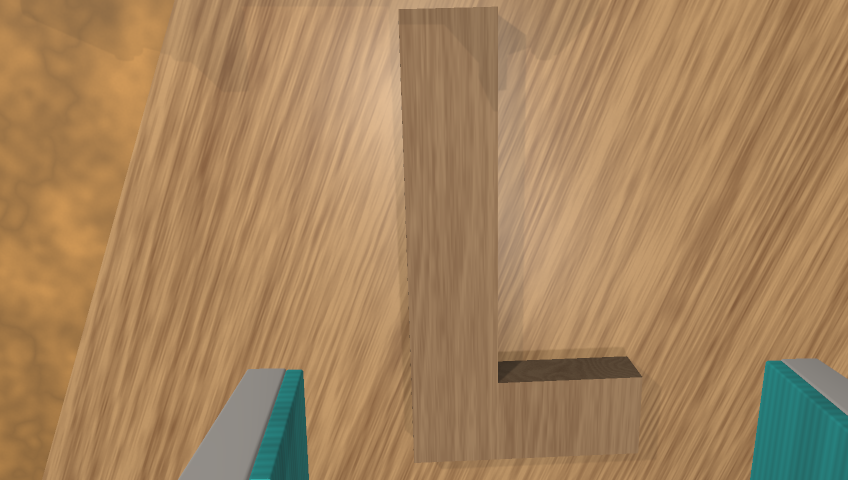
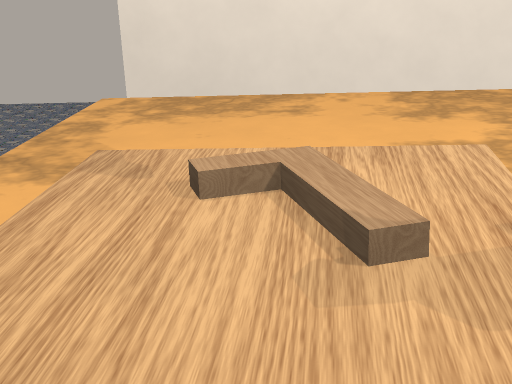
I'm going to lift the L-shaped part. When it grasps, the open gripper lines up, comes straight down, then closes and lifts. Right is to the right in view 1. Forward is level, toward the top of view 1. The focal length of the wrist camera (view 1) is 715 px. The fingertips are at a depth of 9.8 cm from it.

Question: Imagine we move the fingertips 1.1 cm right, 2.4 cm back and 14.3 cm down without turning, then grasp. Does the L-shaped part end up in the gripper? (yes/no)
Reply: yes

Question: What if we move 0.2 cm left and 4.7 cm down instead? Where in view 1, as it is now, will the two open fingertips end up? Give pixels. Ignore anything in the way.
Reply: [323, 313] and [631, 308]
